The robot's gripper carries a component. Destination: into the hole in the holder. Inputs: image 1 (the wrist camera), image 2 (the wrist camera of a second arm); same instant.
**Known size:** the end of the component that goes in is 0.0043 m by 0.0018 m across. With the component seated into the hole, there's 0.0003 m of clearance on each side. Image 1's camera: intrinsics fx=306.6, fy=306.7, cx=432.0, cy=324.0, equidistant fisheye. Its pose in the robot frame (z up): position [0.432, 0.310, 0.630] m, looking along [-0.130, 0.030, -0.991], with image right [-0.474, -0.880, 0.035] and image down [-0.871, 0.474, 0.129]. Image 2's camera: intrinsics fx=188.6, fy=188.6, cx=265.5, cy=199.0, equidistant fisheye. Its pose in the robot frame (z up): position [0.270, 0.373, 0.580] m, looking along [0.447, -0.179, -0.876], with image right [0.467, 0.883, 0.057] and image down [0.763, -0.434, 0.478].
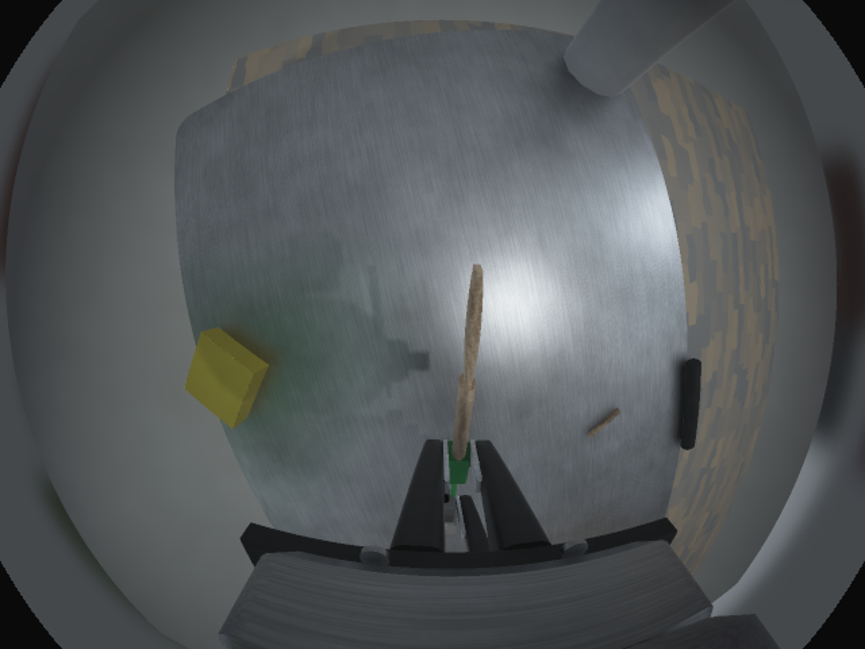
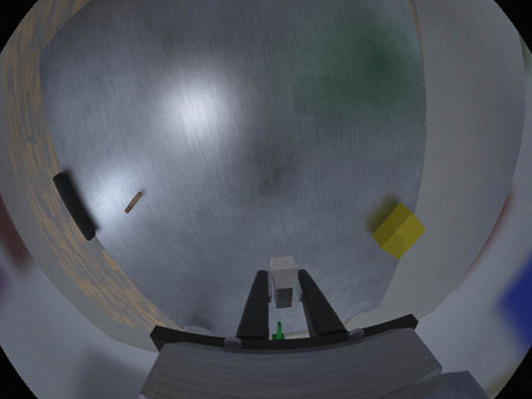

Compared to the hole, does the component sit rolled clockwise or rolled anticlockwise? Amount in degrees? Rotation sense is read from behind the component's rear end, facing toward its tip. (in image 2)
Unclear from this view: somewhere between 16 deg clockwise and 20 deg anticlockwise. A closer look or another angle would help.

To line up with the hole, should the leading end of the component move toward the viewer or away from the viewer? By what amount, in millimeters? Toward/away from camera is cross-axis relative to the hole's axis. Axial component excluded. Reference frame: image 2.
4.6 mm away

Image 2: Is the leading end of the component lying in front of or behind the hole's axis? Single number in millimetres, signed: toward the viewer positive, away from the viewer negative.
4.6

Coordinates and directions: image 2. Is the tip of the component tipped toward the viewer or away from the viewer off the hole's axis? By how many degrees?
0 deg

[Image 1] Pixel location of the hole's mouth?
(446, 498)

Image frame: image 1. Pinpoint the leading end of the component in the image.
(453, 492)

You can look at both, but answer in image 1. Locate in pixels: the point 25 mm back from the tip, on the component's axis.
(458, 453)

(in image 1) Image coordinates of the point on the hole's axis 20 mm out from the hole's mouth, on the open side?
(449, 471)

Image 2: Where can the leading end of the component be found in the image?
(279, 323)

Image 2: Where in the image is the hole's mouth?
(282, 302)

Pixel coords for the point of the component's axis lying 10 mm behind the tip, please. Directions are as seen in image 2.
(278, 335)

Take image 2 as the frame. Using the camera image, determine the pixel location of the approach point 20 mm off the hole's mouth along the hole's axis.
(280, 327)

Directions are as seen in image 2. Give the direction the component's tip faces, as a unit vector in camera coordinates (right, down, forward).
[0.00, -0.99, -0.14]

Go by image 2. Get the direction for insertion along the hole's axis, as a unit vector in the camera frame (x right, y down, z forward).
[0.00, -0.99, -0.14]

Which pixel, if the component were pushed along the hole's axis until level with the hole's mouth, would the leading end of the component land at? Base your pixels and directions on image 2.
(280, 308)

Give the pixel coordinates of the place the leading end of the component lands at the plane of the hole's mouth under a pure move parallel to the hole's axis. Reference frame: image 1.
(450, 507)
